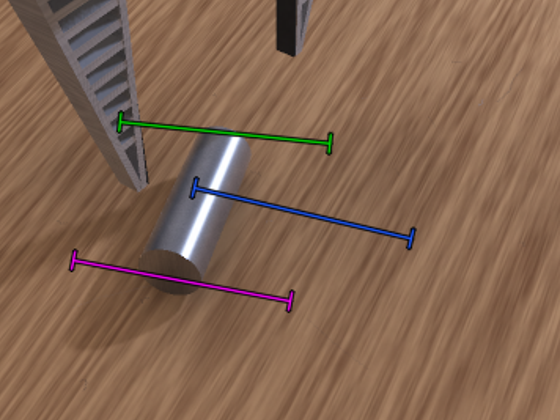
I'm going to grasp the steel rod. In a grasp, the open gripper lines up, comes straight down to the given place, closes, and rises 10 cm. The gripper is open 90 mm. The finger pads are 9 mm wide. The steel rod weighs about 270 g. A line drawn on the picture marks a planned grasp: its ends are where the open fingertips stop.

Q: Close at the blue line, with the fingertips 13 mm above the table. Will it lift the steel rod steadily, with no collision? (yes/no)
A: no
